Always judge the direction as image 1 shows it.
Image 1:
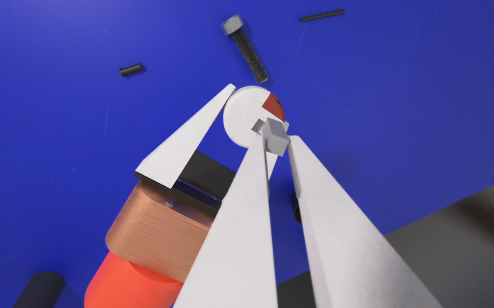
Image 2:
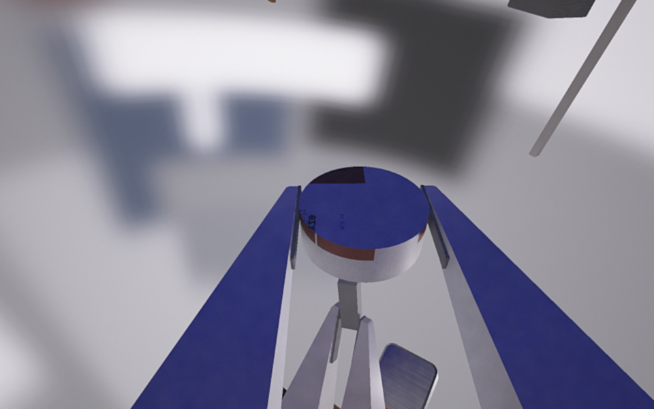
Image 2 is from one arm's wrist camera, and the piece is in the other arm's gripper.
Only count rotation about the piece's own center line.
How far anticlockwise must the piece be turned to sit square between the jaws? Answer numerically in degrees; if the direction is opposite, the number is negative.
21
